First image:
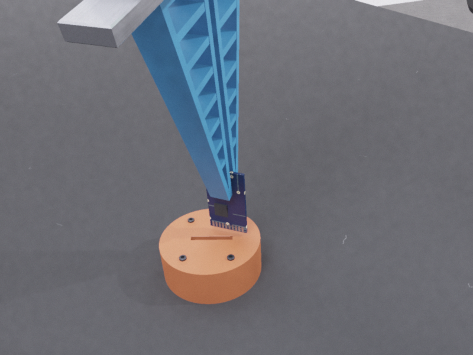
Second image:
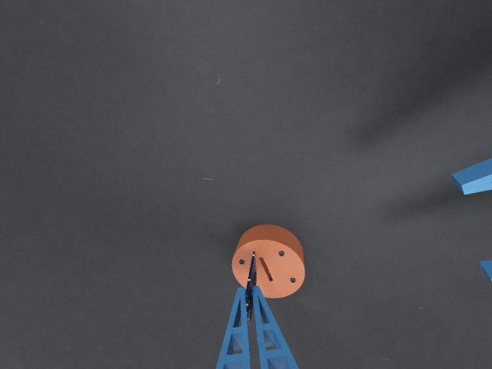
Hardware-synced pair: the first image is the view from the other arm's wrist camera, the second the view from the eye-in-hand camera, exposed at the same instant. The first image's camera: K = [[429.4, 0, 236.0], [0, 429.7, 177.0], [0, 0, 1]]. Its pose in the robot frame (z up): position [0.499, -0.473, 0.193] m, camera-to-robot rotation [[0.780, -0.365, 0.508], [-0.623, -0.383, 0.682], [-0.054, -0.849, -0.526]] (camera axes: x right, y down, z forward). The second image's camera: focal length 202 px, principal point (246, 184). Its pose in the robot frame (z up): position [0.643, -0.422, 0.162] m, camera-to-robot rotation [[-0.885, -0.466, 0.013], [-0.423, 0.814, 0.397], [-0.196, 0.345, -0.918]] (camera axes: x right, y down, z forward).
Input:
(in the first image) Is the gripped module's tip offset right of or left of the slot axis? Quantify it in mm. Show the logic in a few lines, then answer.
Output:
Tip at (228, 228), slot at (211, 237)
Gap along the axis ≈ 2.4 mm
Pushed straight in, it lands at (229, 231)
Its miss has a component of 18.0 px right
Scale that way ≈ 1.74 px/mm
Offset = 18.0 / 1.74 = 10.3 mm
Final answer: 10.3 mm right
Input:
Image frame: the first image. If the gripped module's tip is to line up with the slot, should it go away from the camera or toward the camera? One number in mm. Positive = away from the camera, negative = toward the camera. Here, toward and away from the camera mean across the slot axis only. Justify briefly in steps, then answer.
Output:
The first image: tip at (228, 228), slot at (211, 237)
The second image: tip at (255, 263), slot at (266, 269)
Let g be the gap along the axis, d the offset away from the first image's camera, and s the offset to the right in the first image
s ≈ 10.3 mm
In the first image it looks 4.1 mm out along the axis: 0.77 g + 0.63 d - 0.02 s = 4.1
In the second image it looks -9.0 mm across the axis (right is positive): -0.82 d - 0.58 s = -9.0
Solving: g = 2.6 mm, d = 3.7 mm
Final answer: -3.7
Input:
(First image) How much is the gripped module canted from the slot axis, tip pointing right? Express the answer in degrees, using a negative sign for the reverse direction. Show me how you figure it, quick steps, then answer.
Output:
Tip at (228, 228)
20 mm back along its center line: (226, 201)
If it were straight, that would be at (226, 200)
The difference has a component of 0.3 px left
At about 1.82 px/mm, that's 0.3 / 1.82 = 0.2 mm
Its tail end leans asin(0.2 / 20) = 1° that way, so its tip points right
Final answer: +1
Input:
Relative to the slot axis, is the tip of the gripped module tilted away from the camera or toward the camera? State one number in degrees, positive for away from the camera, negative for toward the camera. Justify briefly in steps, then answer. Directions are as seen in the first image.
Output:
If it were straight, the gripped module would be seen about 52° from end-on
It's seen about 49° from end-on
Its tail end leans 52 - 49 = 3° toward the camera, so its tip points away from the camera
Final answer: +3
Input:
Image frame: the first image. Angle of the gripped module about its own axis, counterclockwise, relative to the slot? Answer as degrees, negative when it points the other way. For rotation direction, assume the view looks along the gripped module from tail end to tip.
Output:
-19
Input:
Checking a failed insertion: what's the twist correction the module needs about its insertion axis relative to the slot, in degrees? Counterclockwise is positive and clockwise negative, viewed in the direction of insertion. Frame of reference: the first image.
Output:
19°
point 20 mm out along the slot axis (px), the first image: (208, 209)
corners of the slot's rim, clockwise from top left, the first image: (191, 236), (232, 235), (232, 239), (190, 239)
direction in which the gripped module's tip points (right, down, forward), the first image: [0.06, 0.82, 0.57]
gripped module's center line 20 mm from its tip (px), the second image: (251, 283)
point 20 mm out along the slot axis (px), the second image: (263, 290)
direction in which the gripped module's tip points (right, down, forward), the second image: [0.15, -0.33, 0.93]
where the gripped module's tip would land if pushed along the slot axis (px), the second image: (255, 261)
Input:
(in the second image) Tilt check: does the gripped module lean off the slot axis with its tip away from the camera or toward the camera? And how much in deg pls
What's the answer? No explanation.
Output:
1° away
